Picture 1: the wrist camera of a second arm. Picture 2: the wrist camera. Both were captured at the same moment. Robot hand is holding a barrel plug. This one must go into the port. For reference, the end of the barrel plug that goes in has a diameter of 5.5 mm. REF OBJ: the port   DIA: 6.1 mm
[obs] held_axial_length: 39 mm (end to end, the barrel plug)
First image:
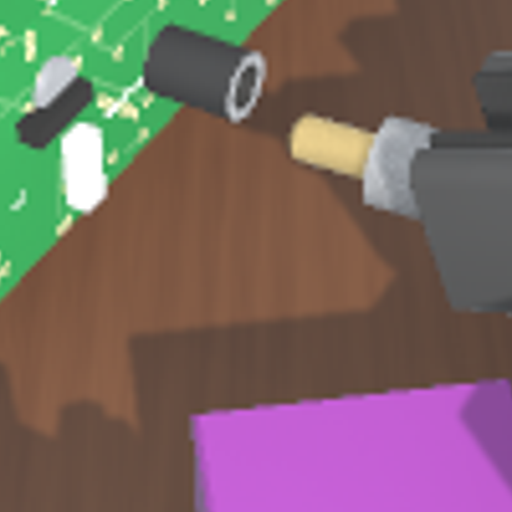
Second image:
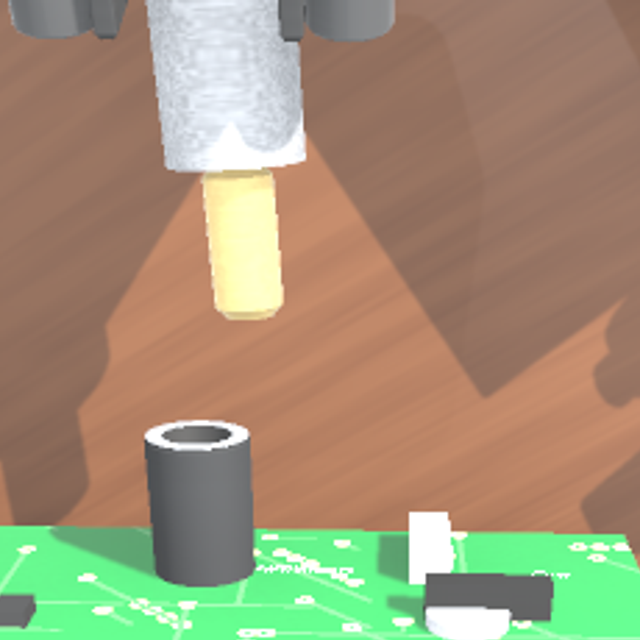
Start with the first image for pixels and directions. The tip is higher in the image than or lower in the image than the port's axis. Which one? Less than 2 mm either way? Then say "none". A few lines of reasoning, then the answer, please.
Tip at (295, 134), port at (245, 86)
Gap along the axis ≈ 9.6 mm
Pushed straight in, it lands at (225, 110)
Its miss has a component of 28.9 px toward the bottom of the picture
Scale that way ≈ 8.19 px/mm
Offset = 28.9 / 8.19 = 3.5 mm
Answer: Lower
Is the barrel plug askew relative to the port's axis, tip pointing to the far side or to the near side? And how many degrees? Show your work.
Tip at (295, 134)
10 mm back along its center line: (372, 157)
If it were straight, that would be at (370, 160)
The difference has a component of 1.1 px to the far side
At about 2.7 px/mm, that's 1.1 / 2.7 = 0.4 mm
Its rear end leans asin(0.4 / 10) = 2° that way, so its tip points to the near side
Answer: Near side, 2°
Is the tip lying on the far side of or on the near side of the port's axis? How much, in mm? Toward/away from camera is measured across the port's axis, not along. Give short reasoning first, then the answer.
The first image: tip at (295, 134), port at (245, 86)
The second image: tip at (250, 315), port at (197, 434)
Let g be the gap along the axis, d the offset away from the first image's camera, and s the offset downward in the first image
s ≈ 3.5 mm
In the first image it looks 7.5 mm out along the axis: 0.92 g + 0.39 d = 7.5
In the second image it looks 4.9 mm across the axis (right is positive): -0.63 d + 0.78 s = 4.9
Solving: g = 9.6 mm, d = -3.4 mm
Answer: Near side, 3.4 mm
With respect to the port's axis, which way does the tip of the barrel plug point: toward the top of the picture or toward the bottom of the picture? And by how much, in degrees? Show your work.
Tip at (295, 134)
10 mm back along its center line: (372, 157)
If it were straight, that would be at (370, 160)
The difference has a component of 3.5 px toward the top of the picture
At about 8.52 px/mm, that's 3.5 / 8.52 = 0.4 mm
Its rear end leans asin(0.4 / 10) = 2° that way, so its tip points toward the bottom of the picture
Answer: Down, 2°
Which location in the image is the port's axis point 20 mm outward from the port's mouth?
(392, 136)
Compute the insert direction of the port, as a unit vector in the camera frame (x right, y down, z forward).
[-0.88, -0.29, 0.37]
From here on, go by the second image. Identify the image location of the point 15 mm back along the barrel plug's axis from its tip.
(230, 102)
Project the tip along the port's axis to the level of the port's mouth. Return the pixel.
(254, 434)
